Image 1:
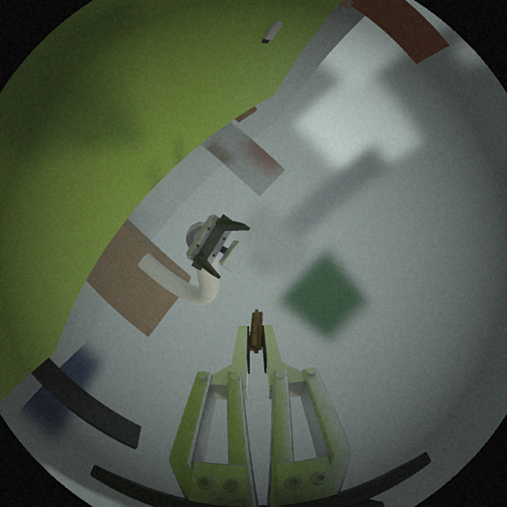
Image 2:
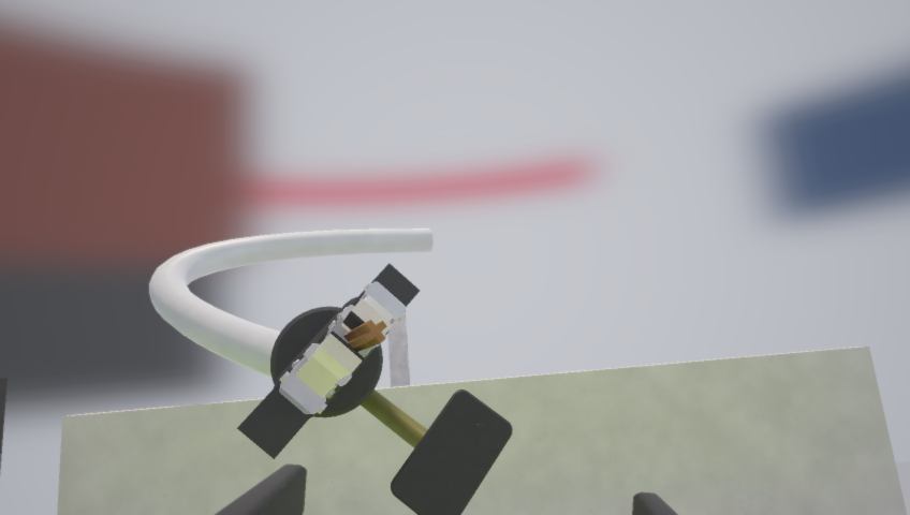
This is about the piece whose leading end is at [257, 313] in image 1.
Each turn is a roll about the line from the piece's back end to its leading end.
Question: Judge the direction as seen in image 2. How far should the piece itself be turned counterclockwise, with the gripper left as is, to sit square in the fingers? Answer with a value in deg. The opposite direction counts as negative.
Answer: 9
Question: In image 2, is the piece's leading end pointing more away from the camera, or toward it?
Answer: toward
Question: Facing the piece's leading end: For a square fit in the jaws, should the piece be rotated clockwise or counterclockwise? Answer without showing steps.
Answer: counterclockwise
